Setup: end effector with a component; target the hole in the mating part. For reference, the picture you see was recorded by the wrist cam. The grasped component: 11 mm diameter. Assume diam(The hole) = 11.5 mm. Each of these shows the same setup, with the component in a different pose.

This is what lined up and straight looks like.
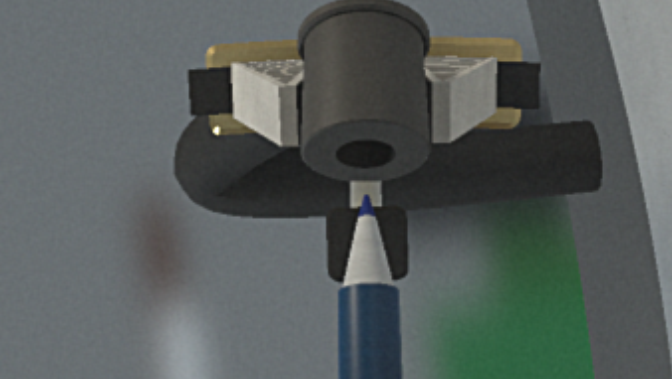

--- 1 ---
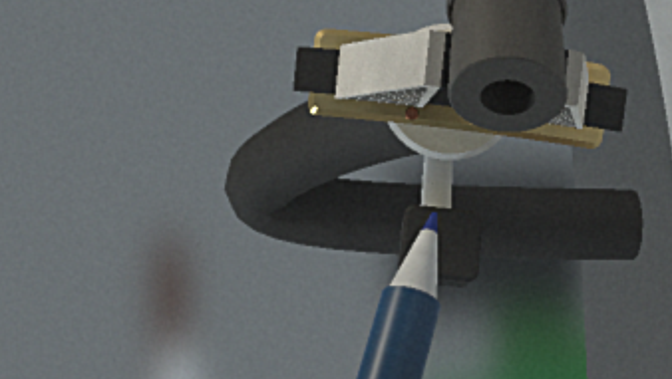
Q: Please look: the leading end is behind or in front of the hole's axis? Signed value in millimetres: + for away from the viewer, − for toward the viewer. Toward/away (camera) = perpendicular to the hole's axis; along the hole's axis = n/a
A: +4
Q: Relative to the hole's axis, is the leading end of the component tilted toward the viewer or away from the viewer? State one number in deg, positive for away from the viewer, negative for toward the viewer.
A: +2

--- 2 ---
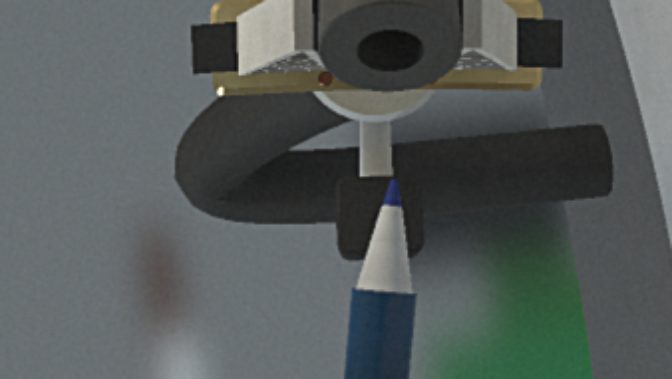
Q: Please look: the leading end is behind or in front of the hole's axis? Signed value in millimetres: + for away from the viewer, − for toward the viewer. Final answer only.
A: +9
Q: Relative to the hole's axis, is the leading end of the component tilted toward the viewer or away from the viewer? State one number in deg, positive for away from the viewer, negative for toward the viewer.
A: -20

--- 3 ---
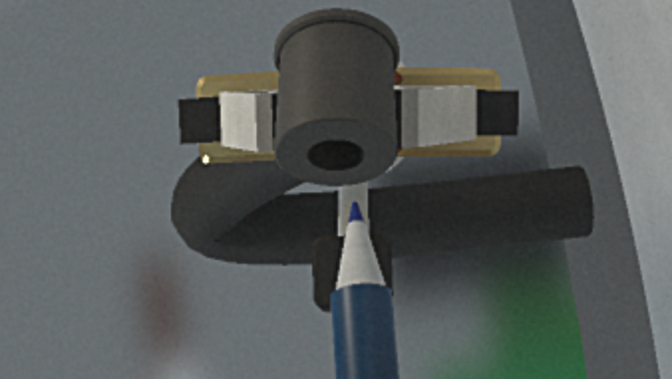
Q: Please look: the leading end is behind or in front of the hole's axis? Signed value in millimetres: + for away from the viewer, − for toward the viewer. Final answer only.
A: -1
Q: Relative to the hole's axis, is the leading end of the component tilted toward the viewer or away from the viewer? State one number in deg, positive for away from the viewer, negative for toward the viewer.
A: -1

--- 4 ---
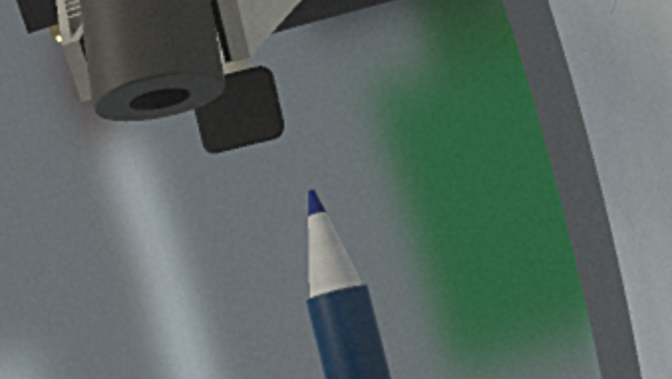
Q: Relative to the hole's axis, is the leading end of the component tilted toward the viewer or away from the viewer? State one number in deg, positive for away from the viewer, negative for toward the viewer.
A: +7

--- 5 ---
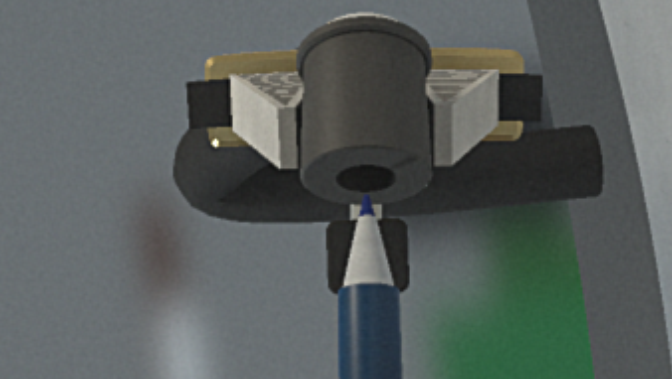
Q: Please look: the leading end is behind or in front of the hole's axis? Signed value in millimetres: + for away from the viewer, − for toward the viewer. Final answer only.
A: 0
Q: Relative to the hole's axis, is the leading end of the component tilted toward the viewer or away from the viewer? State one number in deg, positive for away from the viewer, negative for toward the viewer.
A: 0

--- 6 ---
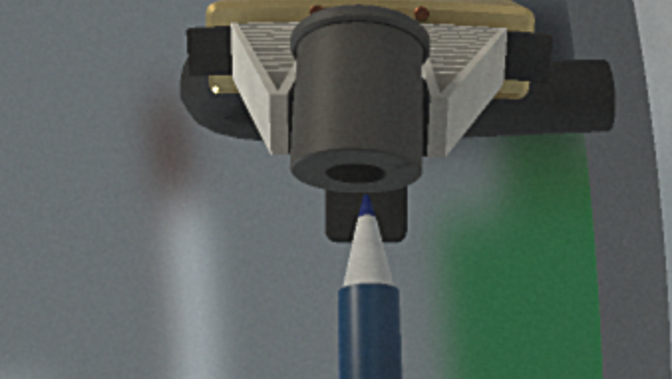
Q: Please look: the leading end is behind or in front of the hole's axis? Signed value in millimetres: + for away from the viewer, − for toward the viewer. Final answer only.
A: +1
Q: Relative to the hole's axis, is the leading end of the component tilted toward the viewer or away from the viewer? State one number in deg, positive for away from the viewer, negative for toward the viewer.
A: +8
